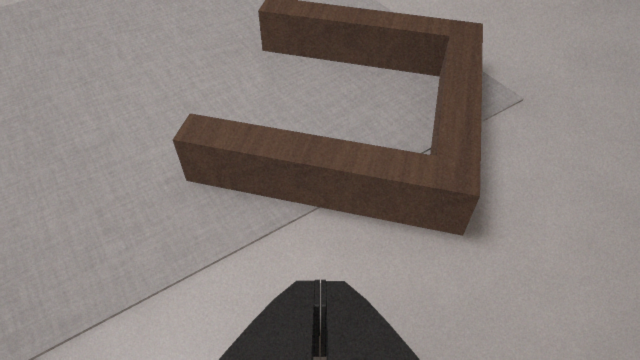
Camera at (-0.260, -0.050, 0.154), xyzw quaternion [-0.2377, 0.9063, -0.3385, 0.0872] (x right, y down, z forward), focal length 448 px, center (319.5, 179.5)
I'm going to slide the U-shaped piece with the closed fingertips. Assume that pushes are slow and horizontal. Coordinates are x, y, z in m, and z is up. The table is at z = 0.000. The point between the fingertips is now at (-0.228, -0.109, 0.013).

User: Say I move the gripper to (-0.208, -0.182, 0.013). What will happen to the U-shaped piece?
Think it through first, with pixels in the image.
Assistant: The push goes from (320, 302) to (360, 147).
In the image, it goes mostly up.
The center of mass is at (376, 99).
The push's line passes through the center of mass.
Pushing up, through the center of mass, slides it with almost no turn.
Answer: It slides along with almost no turn.
